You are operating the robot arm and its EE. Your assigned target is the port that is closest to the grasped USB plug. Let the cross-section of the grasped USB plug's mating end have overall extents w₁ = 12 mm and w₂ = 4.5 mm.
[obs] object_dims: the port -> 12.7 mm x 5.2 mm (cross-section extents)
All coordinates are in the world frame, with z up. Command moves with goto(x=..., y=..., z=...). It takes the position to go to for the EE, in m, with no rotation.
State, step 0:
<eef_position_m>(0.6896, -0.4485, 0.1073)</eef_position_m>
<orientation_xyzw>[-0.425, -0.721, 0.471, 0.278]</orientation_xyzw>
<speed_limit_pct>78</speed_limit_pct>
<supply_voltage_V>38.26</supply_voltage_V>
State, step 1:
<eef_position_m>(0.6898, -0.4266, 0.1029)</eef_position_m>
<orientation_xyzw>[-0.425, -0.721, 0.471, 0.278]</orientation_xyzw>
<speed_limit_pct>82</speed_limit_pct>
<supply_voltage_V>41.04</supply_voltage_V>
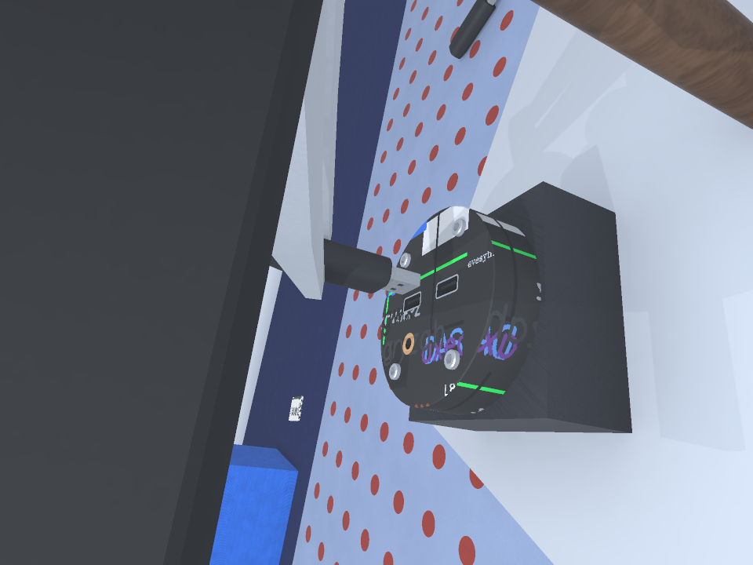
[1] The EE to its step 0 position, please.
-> goto(x=0.6896, y=-0.4485, z=0.1073)
